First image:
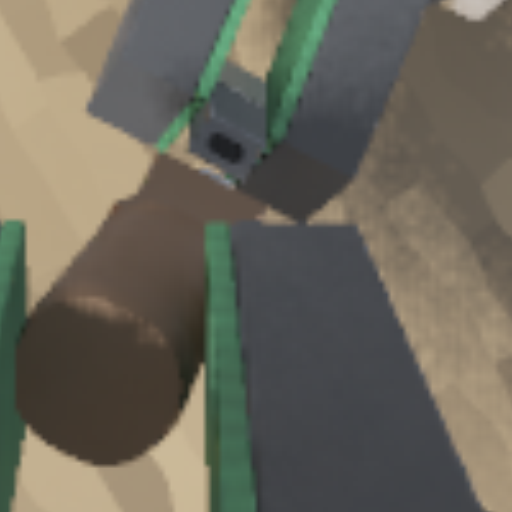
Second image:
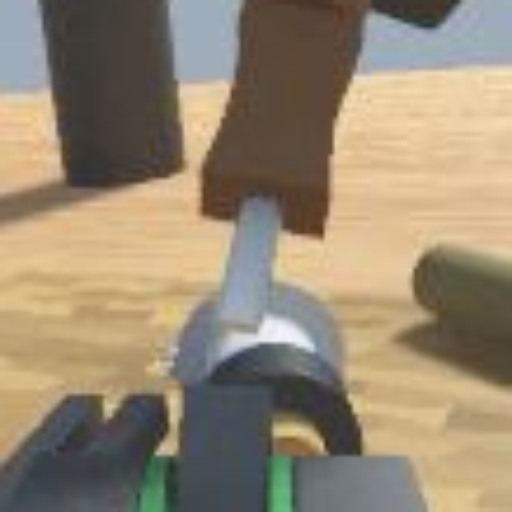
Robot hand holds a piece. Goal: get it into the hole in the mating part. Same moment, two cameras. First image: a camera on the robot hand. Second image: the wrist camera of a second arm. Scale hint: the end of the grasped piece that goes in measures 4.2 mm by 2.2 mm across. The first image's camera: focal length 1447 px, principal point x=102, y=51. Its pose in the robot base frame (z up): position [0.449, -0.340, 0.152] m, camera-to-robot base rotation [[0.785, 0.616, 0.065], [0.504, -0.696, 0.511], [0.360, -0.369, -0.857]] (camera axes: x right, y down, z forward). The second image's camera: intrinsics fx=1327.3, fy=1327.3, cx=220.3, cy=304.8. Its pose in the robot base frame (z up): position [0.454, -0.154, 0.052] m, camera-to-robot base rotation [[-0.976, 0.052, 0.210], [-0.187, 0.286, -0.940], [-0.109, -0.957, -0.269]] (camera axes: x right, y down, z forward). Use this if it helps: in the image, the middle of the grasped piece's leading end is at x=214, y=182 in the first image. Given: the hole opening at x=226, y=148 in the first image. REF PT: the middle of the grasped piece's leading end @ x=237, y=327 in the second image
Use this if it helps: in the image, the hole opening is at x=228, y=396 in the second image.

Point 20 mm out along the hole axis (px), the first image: x=220, y=211
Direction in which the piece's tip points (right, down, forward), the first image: [0.22, -0.16, 0.96]
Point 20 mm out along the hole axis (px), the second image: x=240, y=199
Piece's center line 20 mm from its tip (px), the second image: x=276, y=143
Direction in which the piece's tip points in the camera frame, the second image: [-0.19, 0.87, -0.46]
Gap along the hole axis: 7.6 mm
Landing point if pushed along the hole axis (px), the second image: x=232, y=405
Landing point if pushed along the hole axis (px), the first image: x=216, y=160
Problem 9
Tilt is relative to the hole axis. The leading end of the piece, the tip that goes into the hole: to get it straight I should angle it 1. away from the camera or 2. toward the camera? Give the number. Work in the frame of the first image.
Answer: 2
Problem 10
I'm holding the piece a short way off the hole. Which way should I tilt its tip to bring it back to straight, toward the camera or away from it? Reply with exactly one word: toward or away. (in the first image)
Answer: toward
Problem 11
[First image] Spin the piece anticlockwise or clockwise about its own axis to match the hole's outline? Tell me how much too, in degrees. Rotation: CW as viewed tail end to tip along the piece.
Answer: Can't tell exactly from this view: probably between 23° clockwise and 10° anticlockwise. I'd look again from closer, or from another side.
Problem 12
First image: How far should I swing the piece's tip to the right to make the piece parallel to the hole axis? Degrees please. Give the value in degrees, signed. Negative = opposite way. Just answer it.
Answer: -7
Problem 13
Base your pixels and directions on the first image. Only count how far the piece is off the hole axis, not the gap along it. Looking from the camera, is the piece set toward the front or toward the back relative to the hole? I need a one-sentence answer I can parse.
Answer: It is set toward the back.
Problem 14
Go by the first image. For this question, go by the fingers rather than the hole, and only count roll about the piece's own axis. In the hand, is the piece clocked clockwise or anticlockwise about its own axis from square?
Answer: Clockwise
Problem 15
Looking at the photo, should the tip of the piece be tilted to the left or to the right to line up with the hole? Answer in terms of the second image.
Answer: To the right.
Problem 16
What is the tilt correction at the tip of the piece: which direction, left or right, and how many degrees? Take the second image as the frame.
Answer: Right, 8°
